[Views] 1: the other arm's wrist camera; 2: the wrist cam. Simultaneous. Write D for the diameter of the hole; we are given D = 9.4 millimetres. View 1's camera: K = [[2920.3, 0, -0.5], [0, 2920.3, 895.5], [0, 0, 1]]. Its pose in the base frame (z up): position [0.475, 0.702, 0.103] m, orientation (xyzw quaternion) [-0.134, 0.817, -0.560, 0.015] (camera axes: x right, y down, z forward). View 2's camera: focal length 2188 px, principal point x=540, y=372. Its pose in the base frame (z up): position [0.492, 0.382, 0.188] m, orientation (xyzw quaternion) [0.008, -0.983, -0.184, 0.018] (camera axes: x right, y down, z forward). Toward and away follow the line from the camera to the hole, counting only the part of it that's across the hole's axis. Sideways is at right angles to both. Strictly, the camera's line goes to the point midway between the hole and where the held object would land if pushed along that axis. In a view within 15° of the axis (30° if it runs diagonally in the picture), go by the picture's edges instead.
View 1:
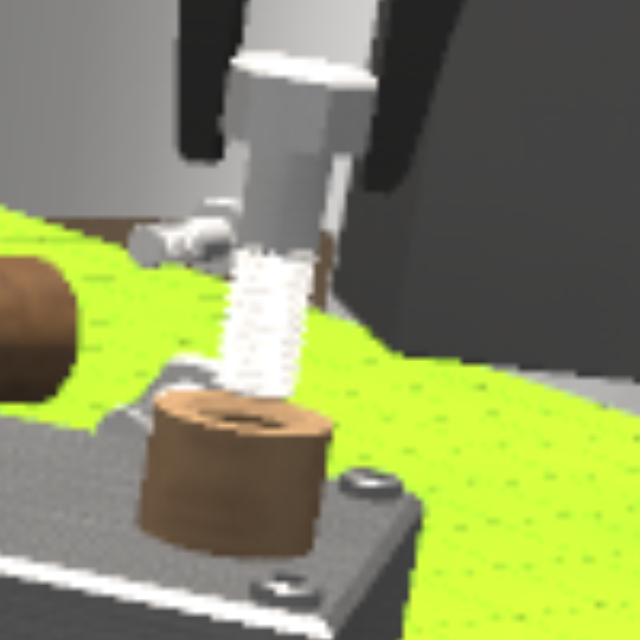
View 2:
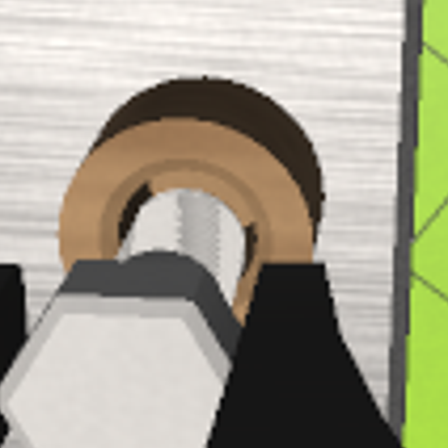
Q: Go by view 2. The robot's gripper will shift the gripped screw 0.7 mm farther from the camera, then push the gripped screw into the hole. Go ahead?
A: Yes. It's already straight, so go ahead.

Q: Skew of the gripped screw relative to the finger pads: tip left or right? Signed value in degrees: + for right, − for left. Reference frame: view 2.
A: 0

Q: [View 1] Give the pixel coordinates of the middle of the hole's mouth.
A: x=244, y=412

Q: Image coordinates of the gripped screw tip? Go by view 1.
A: x=253, y=390

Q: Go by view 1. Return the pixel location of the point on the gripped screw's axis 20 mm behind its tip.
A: x=288, y=177

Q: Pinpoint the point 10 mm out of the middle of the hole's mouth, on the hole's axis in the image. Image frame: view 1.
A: x=261, y=307

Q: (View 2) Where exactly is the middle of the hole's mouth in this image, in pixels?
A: x=185, y=241

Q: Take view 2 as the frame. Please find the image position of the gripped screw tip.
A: x=188, y=242

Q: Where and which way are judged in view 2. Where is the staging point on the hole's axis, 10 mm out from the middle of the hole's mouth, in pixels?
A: x=167, y=288

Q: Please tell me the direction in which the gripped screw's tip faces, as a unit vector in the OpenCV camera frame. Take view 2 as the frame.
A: [-0.03, -0.36, 0.93]

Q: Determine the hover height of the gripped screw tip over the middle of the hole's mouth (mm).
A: 2.0

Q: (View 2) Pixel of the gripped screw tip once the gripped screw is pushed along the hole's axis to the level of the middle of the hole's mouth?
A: x=192, y=233

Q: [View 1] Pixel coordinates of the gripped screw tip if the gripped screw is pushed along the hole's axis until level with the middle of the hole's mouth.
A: x=249, y=411
